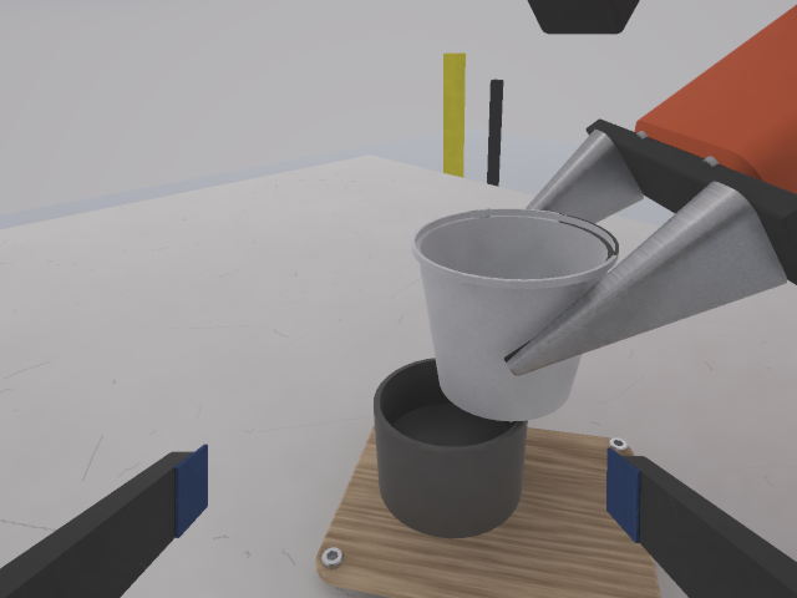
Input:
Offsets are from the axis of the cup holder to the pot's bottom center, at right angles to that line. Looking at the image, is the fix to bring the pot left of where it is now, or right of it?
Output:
The fix is to bring it left.

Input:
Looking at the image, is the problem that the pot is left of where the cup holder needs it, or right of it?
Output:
It's right of it.

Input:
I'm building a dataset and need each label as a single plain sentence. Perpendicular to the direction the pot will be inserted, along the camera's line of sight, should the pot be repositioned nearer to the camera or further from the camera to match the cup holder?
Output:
It should be repositioned nearer to the camera.
